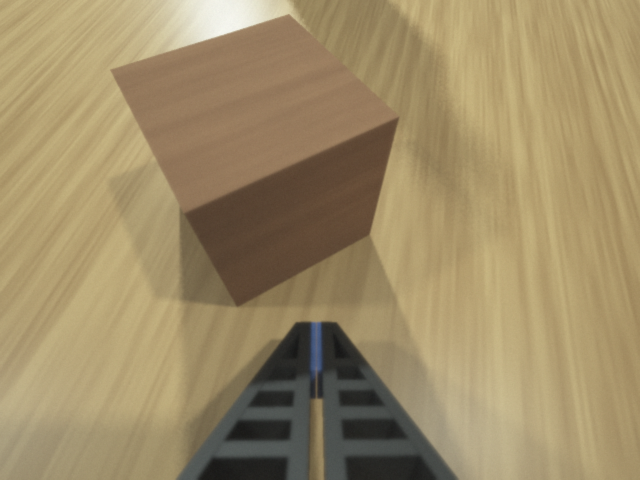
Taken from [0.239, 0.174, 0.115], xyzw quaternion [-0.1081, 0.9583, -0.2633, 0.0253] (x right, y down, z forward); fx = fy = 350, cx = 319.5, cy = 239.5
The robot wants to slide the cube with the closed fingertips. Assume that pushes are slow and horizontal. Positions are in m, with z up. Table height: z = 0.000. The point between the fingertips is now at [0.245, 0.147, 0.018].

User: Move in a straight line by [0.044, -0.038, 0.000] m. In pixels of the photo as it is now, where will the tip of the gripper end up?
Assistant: [217, 198]

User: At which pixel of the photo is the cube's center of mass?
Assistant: [262, 166]

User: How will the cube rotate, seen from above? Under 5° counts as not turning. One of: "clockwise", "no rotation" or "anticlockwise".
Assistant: clockwise

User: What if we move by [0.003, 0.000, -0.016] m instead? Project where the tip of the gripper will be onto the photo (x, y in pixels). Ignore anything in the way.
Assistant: [308, 346]

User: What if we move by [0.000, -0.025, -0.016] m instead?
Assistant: [332, 277]
